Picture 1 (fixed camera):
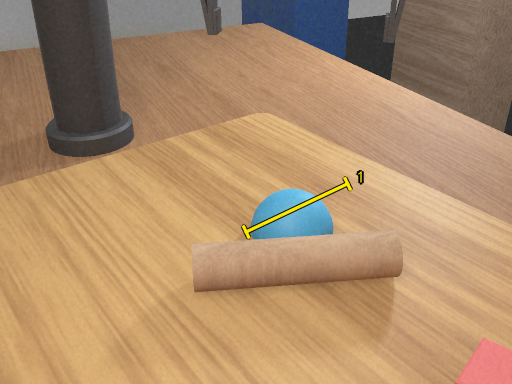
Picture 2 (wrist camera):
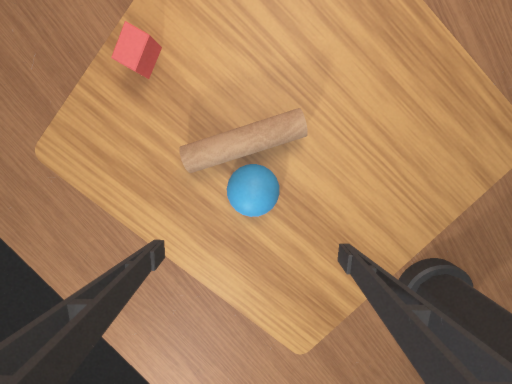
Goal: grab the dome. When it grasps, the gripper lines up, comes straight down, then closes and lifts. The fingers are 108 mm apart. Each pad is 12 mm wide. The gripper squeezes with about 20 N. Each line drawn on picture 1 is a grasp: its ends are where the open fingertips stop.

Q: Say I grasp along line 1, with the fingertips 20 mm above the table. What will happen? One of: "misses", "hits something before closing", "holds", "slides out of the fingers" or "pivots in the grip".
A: slides out of the fingers
